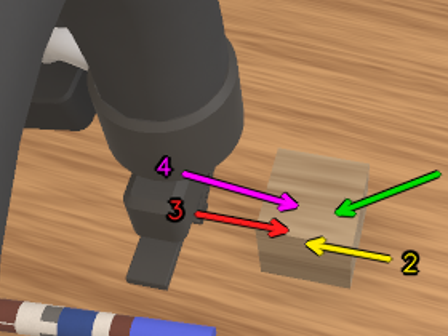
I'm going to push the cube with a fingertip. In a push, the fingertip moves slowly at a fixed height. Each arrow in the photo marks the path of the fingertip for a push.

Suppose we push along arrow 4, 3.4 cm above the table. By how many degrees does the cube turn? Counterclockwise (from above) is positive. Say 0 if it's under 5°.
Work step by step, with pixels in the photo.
The push goes from (184, 174) to (294, 205).
In the photo, it goes mostly right.
The center of mass is at (314, 218). Projected to the push's height, it's at (314, 209).
The push's line passes through the center of mass.
Pushing right, through the center of mass, slides it with almost no turn.
Answer: 0
